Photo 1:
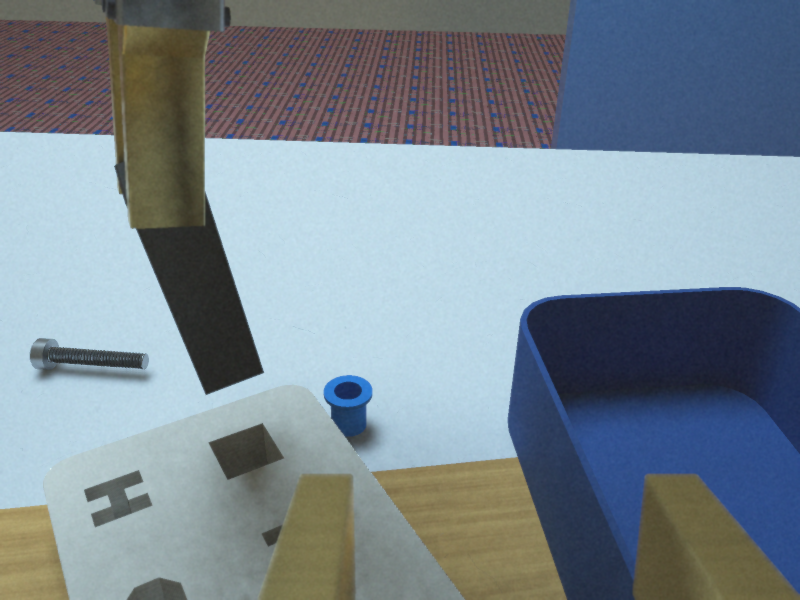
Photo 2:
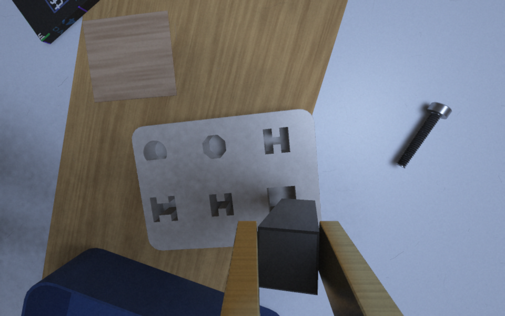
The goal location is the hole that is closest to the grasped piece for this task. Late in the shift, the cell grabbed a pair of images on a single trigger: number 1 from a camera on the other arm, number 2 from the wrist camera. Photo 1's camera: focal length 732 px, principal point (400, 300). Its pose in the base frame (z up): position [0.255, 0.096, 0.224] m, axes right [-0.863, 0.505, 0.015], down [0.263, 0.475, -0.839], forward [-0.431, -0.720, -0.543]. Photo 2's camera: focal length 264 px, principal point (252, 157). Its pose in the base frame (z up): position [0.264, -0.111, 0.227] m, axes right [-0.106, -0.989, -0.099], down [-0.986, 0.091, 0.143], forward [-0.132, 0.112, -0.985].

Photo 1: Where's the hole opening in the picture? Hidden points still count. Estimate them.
(245, 450)
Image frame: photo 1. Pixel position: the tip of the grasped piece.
(228, 365)
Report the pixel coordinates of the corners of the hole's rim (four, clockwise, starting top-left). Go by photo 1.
(208, 442), (262, 423), (284, 458), (227, 480)
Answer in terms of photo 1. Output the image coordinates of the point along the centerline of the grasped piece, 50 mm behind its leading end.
(189, 261)
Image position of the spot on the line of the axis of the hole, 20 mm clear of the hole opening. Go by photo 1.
(240, 410)
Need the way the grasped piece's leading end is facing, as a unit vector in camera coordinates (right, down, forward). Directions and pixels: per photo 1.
[0.09, 0.73, 0.68]
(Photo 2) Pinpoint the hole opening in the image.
(282, 200)
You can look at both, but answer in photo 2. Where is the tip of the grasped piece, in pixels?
(297, 215)
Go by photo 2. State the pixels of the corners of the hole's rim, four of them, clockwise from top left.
(266, 187), (295, 185), (297, 213), (269, 214)
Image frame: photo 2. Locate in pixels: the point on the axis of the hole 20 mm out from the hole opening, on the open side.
(282, 208)
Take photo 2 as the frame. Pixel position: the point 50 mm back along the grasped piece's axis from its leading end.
(292, 235)
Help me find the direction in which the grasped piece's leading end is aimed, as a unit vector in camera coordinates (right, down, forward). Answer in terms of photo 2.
[0.21, 0.03, 0.98]
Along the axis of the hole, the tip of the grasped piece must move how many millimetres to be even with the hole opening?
33.9 mm
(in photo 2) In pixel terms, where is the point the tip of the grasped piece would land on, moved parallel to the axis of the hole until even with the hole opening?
(294, 200)
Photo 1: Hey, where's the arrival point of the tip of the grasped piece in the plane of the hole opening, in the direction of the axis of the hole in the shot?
(238, 434)
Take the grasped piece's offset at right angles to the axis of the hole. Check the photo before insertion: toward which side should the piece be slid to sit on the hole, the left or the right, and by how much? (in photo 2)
The left, 9.9 mm
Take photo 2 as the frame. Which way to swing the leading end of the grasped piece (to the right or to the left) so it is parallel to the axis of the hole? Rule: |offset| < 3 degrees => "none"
left
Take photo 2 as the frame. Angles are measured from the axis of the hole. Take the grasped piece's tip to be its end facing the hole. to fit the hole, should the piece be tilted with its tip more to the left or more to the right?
left
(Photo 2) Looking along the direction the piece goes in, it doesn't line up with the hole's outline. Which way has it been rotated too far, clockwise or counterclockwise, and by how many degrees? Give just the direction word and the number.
clockwise 7
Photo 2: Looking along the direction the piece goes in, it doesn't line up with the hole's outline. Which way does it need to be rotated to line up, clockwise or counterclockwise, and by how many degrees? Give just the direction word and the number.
counterclockwise 7
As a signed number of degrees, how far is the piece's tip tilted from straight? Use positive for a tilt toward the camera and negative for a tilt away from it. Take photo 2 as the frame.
-10°
